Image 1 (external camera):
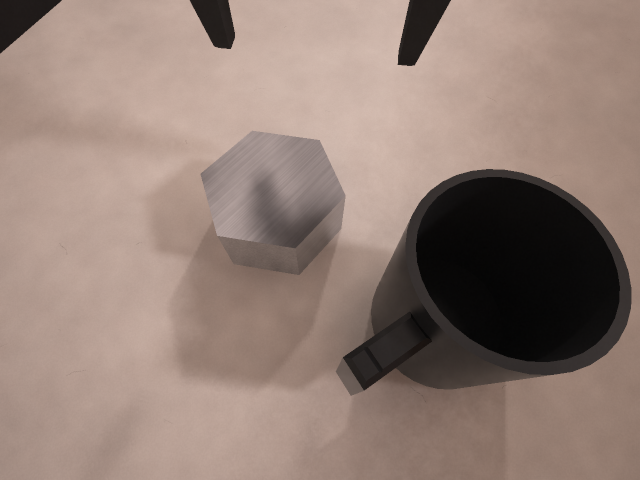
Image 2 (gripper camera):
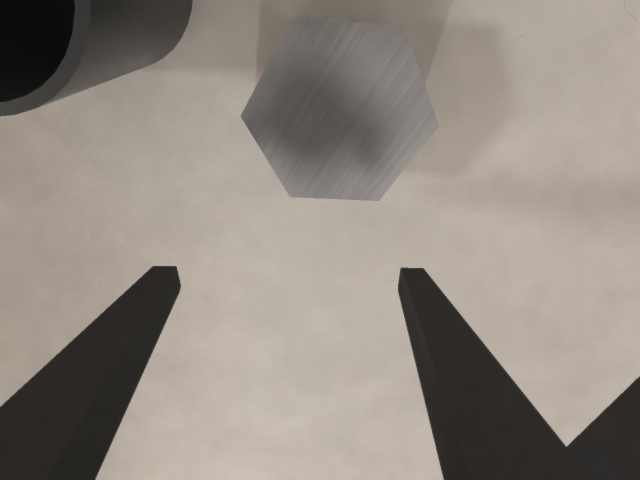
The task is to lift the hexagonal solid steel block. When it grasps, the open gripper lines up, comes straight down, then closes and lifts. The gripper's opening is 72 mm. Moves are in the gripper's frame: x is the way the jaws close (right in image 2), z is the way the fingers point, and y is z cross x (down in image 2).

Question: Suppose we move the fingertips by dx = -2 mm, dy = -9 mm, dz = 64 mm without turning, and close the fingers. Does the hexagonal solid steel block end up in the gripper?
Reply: No.
